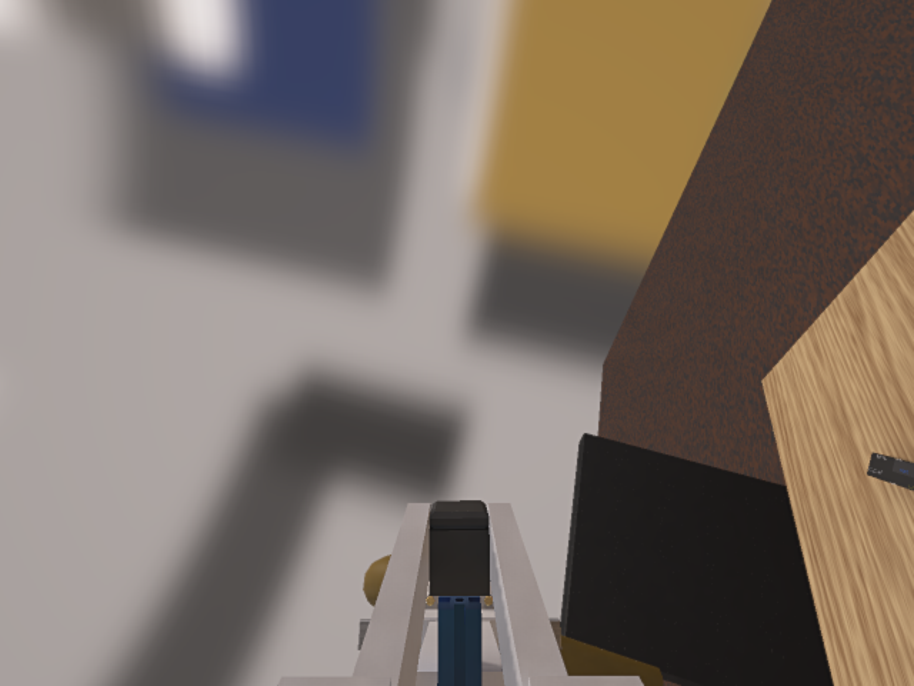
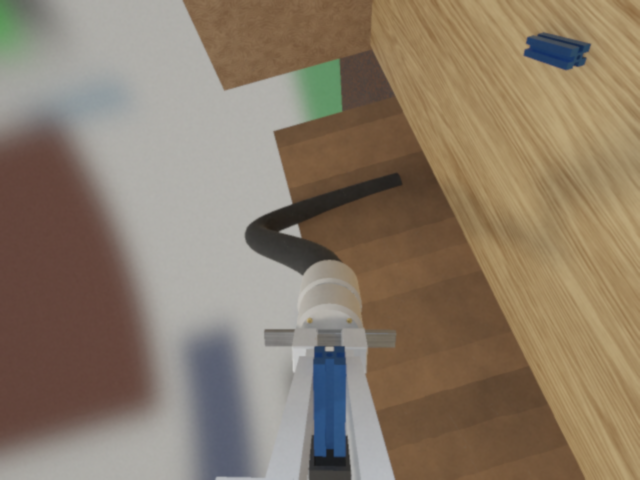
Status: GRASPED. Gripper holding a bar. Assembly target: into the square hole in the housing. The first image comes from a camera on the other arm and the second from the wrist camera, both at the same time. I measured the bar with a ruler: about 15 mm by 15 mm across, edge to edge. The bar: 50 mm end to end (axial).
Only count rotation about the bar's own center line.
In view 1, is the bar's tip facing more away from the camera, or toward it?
toward
